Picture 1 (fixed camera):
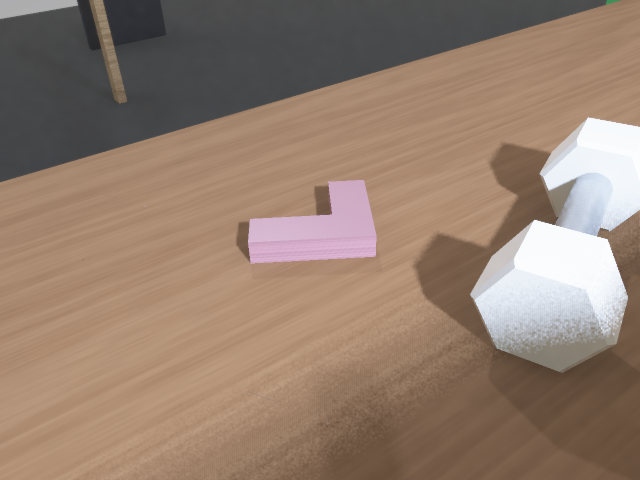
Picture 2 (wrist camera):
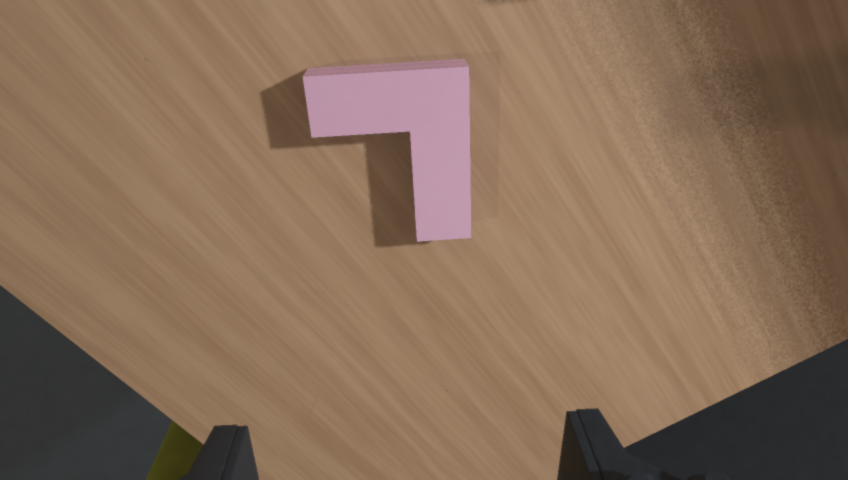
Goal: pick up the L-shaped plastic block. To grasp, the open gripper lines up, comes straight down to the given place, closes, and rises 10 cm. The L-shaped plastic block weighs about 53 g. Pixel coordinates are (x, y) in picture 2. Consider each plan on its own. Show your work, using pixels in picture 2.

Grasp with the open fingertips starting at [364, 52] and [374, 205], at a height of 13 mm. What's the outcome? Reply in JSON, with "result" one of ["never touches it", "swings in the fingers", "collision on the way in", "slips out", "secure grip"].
Way in: clear.
The fingers overlap it by 4 mm from their tips.
Width at the pads: 28 mm
Once gripped, the pads press on it head-on.
Weight: about 53 g
Center of mass: [412, 135], 27 mm horizontally from the middle of where it's gripped
The pads can hold that.
Answer: {"result": "secure grip"}

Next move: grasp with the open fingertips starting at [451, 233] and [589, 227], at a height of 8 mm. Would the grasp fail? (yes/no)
Way in: a finger hits the L-shaped plastic block at [452, 239].
Answer: yes

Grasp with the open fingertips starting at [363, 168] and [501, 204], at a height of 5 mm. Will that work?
Way in: clear.
The fingers overlap it by 13 mm from their tips.
Width at the pads: 33 mm
Once gripped, the pads press on it head-on.
Weight: about 53 g
Center of mass: [412, 135], 31 mm horizontally from the middle of where it's gripped
The pads can hold that.
Answer: Yes
